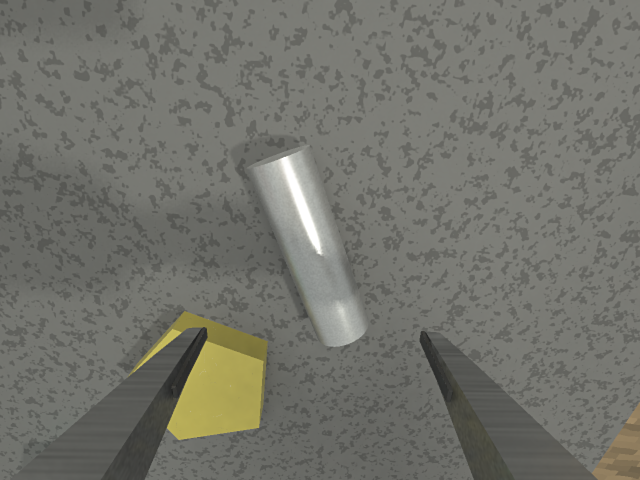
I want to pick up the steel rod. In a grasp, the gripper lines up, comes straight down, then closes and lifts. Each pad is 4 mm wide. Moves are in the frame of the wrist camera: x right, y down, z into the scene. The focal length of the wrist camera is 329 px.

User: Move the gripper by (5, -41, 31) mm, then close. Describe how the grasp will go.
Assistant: It's held firmly, and lifts cleanly.

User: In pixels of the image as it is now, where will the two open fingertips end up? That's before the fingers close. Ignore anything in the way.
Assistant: (242, 220) and (410, 224)

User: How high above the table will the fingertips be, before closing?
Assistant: 7 mm

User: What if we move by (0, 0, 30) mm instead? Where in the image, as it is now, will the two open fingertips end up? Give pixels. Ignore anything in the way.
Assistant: (230, 313) and (399, 316)

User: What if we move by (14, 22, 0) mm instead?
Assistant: (248, 395) and (460, 398)

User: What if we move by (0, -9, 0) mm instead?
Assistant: (207, 307) and (419, 311)

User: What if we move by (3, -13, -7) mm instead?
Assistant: (207, 299) and (434, 303)

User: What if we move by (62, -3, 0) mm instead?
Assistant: (383, 324) and (594, 327)

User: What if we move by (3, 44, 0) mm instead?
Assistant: (214, 455) and (426, 458)
